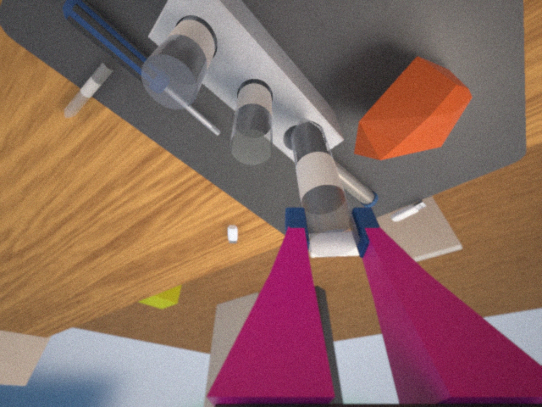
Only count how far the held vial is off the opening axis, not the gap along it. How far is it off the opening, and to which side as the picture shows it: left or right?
6.2 mm to the right

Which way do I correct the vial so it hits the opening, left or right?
left

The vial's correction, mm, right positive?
-6.2 mm

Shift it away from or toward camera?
Away

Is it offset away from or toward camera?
Toward

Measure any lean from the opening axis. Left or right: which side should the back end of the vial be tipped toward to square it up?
Left

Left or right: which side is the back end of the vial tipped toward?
Right

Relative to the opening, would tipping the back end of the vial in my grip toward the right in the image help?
No
